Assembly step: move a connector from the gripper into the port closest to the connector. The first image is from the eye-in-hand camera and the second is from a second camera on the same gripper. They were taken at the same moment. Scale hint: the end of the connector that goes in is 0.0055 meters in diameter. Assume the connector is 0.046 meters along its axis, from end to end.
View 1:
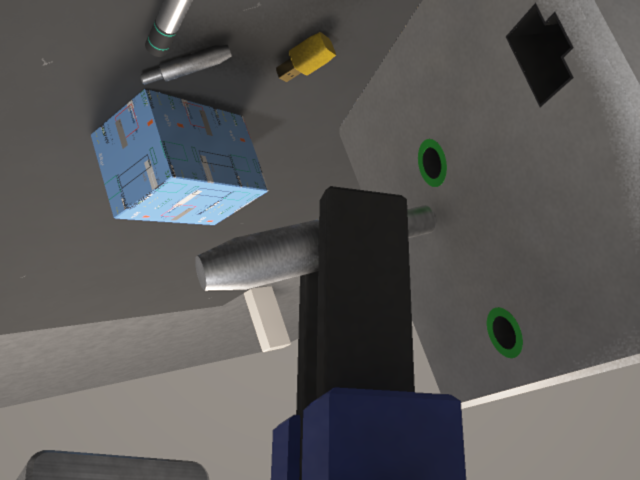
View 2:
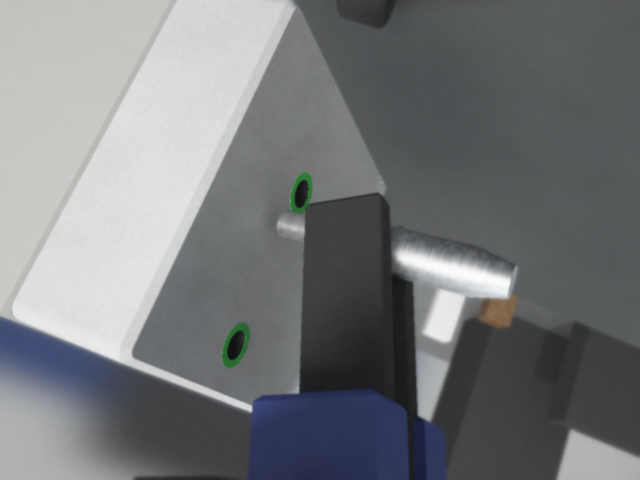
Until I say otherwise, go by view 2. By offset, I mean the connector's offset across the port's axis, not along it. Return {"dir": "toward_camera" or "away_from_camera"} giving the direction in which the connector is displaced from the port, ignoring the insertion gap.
{"dir": "toward_camera"}
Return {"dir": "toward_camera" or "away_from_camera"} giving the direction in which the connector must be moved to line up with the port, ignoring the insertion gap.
{"dir": "away_from_camera"}
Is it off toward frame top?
No
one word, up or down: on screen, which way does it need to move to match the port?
up
